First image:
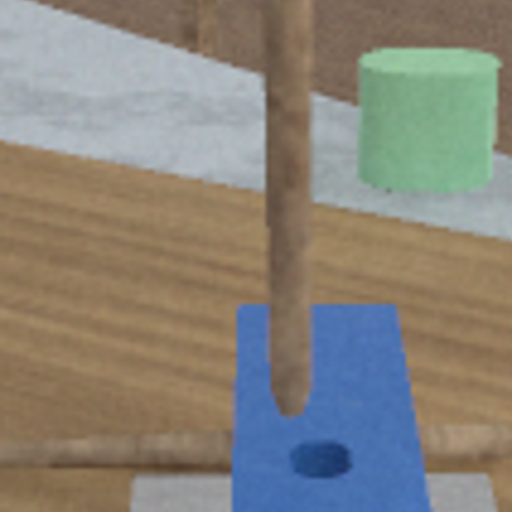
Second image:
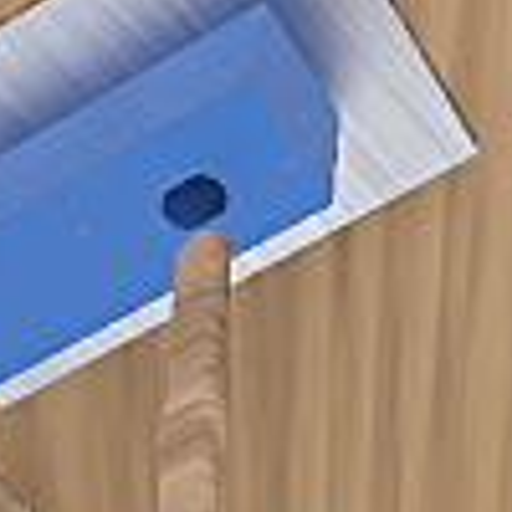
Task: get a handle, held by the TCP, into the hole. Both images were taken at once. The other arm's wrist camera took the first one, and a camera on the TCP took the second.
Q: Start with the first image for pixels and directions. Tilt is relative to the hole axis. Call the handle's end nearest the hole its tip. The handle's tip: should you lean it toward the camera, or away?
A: toward

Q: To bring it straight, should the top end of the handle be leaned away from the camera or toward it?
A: Lean it 5 degrees away from the camera.

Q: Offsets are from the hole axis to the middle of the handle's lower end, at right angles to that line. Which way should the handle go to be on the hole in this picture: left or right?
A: right
